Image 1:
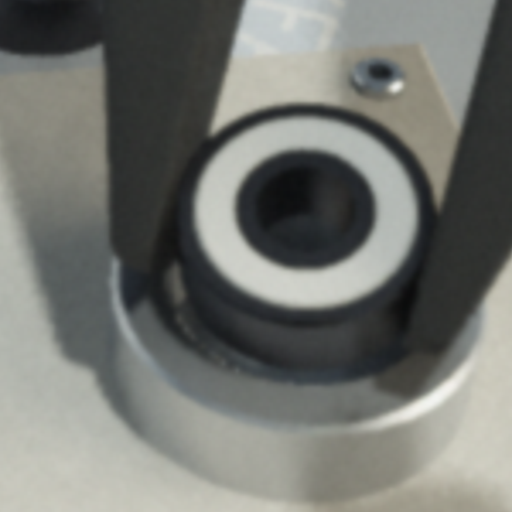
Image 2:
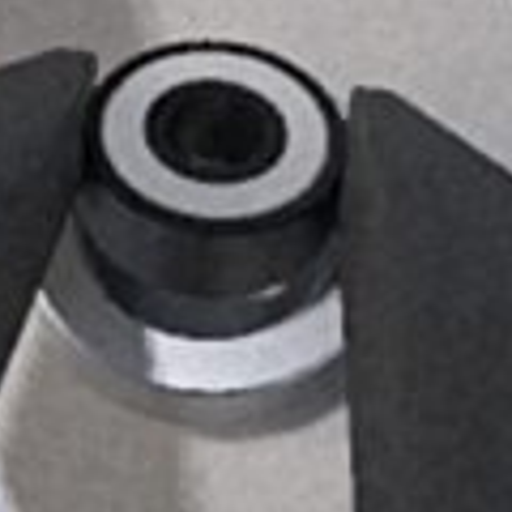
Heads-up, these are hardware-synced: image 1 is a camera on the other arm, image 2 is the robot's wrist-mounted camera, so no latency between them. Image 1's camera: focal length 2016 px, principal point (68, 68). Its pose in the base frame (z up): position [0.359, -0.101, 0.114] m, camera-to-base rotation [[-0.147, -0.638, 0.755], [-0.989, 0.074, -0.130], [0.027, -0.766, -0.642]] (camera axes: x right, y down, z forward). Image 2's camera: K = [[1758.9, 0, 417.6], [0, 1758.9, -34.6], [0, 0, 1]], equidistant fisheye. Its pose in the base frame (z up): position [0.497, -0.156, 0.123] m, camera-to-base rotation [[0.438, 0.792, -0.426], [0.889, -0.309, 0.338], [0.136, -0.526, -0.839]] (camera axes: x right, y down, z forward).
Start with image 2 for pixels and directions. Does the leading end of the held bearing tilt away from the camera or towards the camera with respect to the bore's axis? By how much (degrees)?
17° towards
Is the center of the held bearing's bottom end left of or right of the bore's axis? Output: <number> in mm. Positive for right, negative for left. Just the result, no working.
0.0
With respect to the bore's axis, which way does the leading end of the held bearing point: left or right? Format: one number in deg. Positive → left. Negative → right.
1
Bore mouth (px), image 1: (299, 284)
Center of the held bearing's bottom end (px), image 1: (303, 256)
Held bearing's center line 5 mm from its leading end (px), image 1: (304, 220)
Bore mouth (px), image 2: (208, 213)
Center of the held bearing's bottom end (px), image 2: (209, 196)
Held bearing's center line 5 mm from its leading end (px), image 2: (214, 146)
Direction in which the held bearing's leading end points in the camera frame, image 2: [-0.15, 0.74, 0.65]
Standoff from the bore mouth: 2.8 mm
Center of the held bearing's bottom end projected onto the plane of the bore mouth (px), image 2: (208, 212)
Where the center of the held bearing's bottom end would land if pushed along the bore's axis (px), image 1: (299, 285)
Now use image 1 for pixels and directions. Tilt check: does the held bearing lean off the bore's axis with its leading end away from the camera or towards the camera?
Away
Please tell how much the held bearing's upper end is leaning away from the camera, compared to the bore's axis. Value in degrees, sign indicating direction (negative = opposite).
-16
